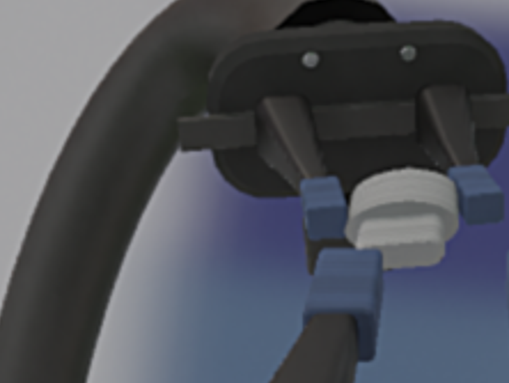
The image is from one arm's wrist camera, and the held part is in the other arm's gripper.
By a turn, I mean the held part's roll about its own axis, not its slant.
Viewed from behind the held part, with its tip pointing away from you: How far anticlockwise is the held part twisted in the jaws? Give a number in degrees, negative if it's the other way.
-5
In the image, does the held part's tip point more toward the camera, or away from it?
toward
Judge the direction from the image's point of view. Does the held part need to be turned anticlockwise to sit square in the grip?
no
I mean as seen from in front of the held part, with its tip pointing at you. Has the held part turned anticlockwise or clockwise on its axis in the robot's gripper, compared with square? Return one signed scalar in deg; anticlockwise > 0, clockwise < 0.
5
